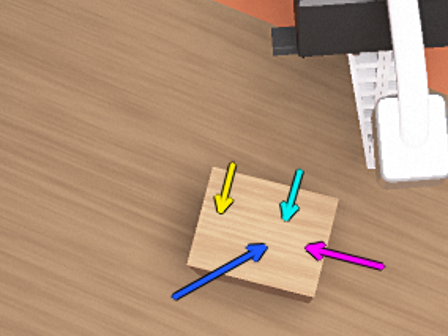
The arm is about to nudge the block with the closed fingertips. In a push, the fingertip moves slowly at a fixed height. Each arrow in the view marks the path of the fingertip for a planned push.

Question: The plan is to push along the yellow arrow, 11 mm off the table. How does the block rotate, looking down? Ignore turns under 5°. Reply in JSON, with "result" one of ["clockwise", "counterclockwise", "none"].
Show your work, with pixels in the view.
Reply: The push goes from [232, 164] to [220, 210].
In the view, it goes mostly down.
The center of mass is at [264, 240]. Projected to the push's height, it's at [264, 245].
The push's line passes left of the center of mass.
Pushing down, left of the center of mass, turns it counterclockwise.
Answer: {"result": "counterclockwise"}
